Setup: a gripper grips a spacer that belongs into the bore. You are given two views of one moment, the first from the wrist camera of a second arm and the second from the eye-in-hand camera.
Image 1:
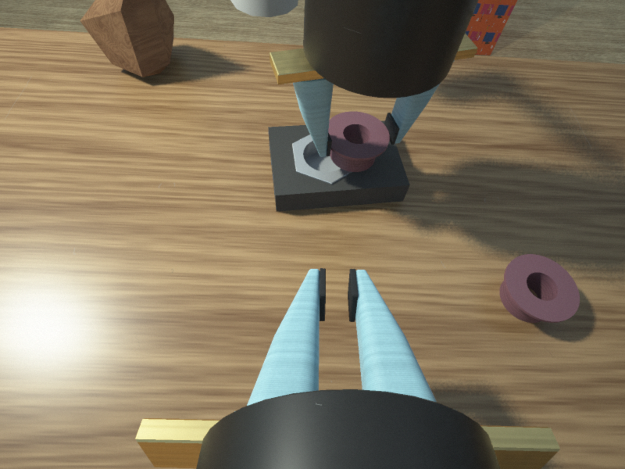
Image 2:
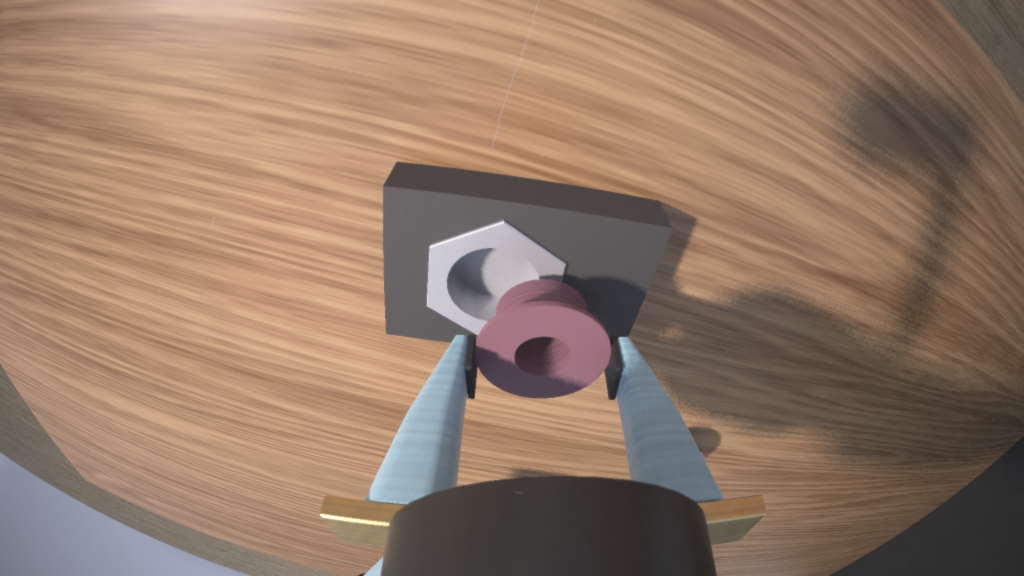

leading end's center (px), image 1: (352, 154)
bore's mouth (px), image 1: (325, 154)
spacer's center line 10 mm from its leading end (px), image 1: (354, 144)
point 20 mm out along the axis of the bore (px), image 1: (328, 133)
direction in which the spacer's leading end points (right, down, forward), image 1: [-0.05, 0.53, 0.85]
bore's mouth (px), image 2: (493, 286)
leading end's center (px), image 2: (541, 315)
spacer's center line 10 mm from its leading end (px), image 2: (542, 336)
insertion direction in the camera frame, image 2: [0.02, -0.63, 0.78]
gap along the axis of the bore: 4.8 mm
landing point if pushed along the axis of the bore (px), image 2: (541, 306)
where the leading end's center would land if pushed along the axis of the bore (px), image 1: (351, 159)
